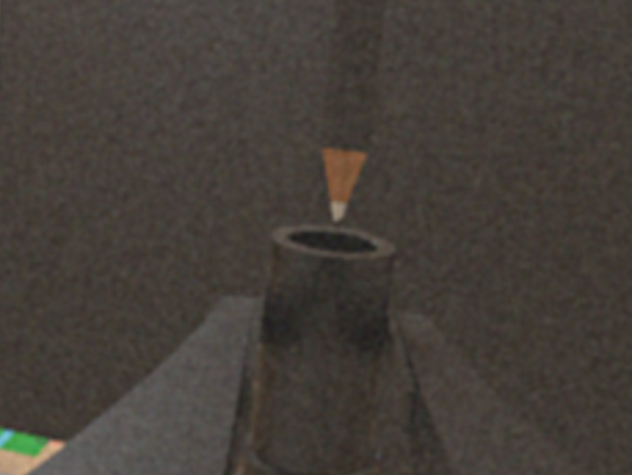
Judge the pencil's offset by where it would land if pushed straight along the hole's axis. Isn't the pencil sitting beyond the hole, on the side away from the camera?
Yes

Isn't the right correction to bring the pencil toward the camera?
Yes

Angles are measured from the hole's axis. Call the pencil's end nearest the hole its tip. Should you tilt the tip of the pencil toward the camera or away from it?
away

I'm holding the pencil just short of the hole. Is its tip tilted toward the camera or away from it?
Toward the camera.
